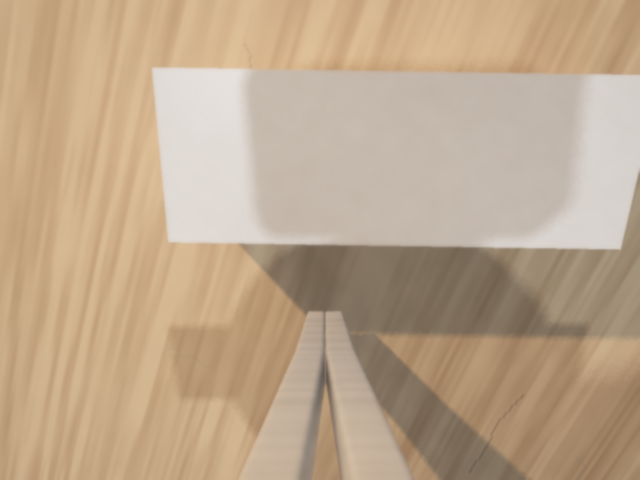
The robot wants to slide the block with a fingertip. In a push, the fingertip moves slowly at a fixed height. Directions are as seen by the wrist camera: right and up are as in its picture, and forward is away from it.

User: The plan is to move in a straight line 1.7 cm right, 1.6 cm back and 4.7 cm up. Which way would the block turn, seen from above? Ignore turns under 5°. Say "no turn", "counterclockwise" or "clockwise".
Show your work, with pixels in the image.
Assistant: The push goes from (325, 327) to (403, 120).
In the image, it goes mostly up.
The center of mass is at (389, 153).
The push's line passes through the center of mass.
Pushing up, through the center of mass, slides it with almost no turn.
Answer: no turn
